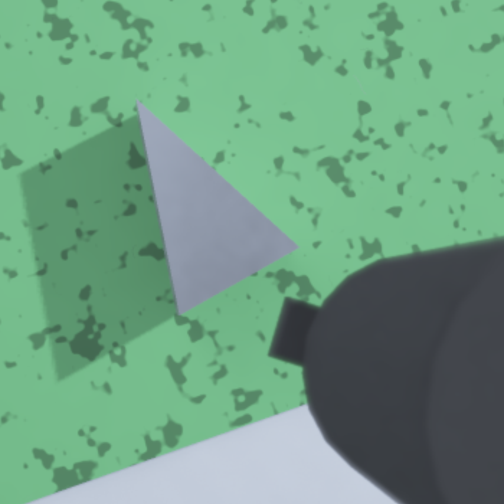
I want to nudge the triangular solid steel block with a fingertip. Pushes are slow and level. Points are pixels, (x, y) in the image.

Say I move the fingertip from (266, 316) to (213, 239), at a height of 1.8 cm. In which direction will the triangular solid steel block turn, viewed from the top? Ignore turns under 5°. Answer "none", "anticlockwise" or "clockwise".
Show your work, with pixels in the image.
In the image, it goes mostly up.
The center of mass is at (202, 222).
The push's line passes through the center of mass.
Pushing up, through the center of mass, slides it with almost no turn.
Answer: none
